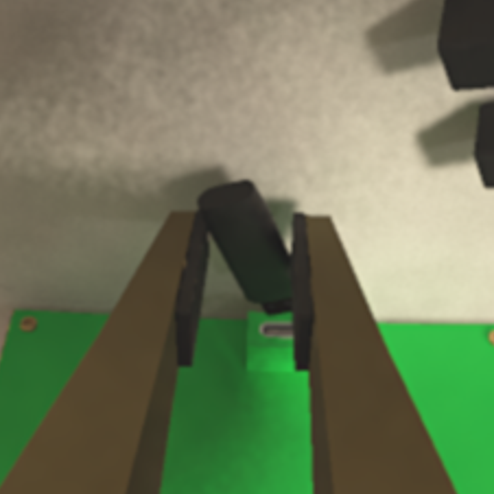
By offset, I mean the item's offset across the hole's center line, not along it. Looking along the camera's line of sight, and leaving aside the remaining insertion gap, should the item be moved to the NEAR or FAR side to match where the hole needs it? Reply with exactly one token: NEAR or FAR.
FAR
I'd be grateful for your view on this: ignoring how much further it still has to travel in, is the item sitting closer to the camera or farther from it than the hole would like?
closer
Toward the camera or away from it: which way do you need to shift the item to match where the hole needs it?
Away
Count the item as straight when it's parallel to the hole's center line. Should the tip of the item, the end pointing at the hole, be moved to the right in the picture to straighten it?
No
